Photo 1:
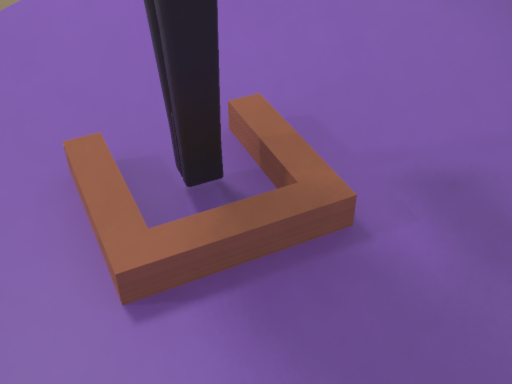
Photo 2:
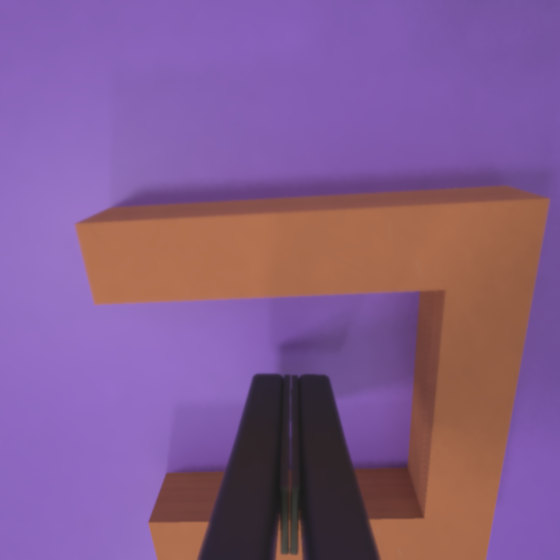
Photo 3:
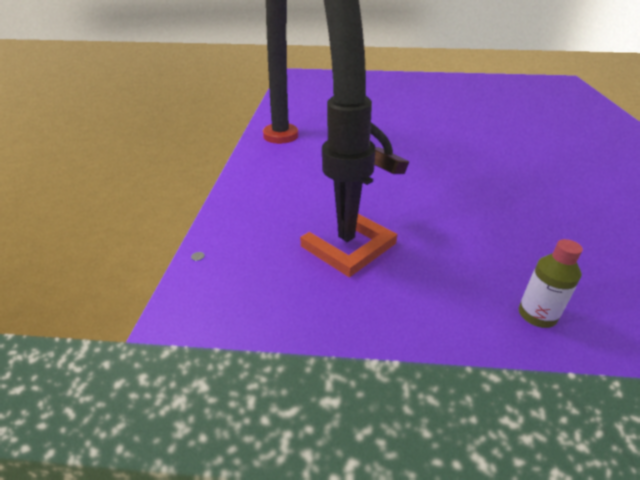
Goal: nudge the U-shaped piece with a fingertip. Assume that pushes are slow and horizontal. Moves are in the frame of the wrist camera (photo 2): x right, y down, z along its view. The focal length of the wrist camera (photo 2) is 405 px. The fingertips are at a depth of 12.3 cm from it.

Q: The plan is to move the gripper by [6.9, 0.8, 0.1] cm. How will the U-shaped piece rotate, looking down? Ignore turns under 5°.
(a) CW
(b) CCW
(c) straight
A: c
